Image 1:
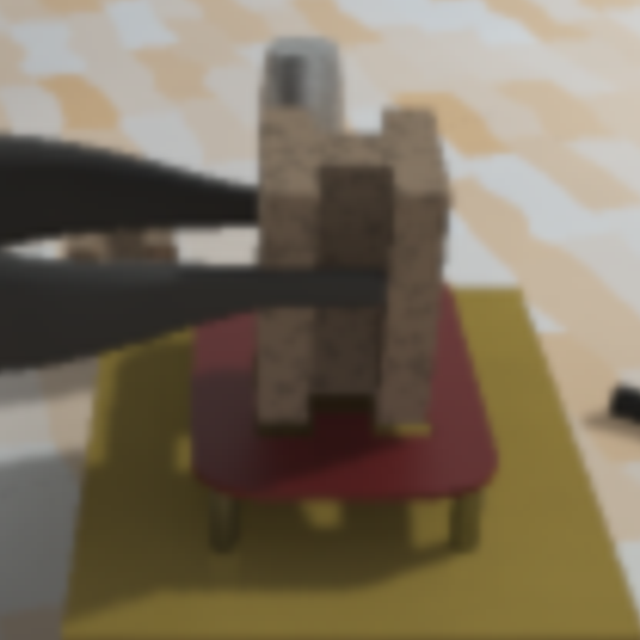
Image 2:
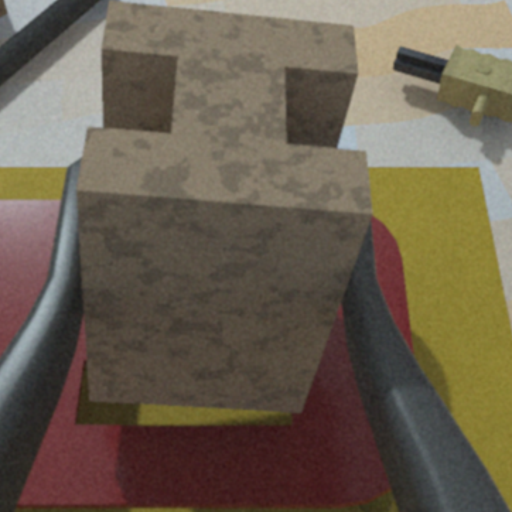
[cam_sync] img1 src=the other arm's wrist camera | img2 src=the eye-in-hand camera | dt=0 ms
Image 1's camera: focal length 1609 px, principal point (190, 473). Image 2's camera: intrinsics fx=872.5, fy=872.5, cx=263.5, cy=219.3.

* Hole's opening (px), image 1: (339, 392)
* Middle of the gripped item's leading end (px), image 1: (337, 373)
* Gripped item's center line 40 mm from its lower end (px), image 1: (351, 164)
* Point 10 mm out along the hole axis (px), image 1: (341, 340)
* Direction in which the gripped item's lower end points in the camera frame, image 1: [0.00, 0.78, 0.63]
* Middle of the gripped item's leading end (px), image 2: (201, 316)
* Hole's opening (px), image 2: (189, 330)
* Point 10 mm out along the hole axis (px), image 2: (184, 292)
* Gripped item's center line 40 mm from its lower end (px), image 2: (228, 116)
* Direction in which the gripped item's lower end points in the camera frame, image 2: [-0.13, 0.62, 0.78]
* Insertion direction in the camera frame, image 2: [0.00, 0.61, 0.79]
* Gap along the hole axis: 4.7 mm
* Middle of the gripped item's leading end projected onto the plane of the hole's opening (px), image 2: (203, 333)
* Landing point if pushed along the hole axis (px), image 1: (336, 398)

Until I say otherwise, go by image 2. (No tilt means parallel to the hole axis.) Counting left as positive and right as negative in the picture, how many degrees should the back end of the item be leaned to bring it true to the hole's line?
7°

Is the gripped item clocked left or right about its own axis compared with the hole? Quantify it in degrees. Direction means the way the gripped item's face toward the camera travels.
0 degrees

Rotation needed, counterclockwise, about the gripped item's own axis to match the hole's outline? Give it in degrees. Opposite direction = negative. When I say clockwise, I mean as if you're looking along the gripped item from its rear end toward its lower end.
0

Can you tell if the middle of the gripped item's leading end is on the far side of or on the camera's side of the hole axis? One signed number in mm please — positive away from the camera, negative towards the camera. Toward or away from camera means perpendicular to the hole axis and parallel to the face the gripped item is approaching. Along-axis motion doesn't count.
-0.9
